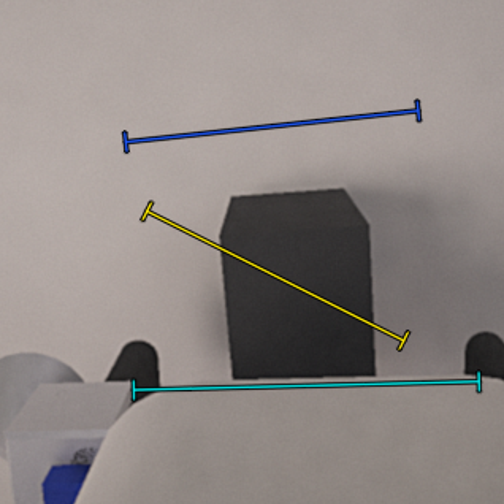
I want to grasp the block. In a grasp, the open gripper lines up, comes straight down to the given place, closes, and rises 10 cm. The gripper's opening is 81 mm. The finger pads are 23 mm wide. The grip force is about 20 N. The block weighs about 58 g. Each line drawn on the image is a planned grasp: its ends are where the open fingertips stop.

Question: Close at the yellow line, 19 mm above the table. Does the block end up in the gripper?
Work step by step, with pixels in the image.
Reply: Open fingertips: (147, 211) and (403, 340)
Way in: clear.
The fingers overlap it by 24 mm from their tips.
Width at the pads: 49 mm
Once gripped, the pads press on it about 10° from head-on.
Weight: about 58 g
Center of mass: (295, 284), 2 mm horizontally from the middle of where it's gripped
The pads can hold that.
Answer: Yes
